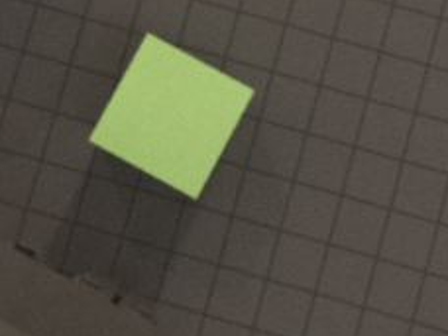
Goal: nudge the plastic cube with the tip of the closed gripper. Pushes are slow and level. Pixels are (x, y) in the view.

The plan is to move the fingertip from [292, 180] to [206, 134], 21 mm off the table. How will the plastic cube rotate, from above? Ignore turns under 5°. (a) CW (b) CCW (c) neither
c
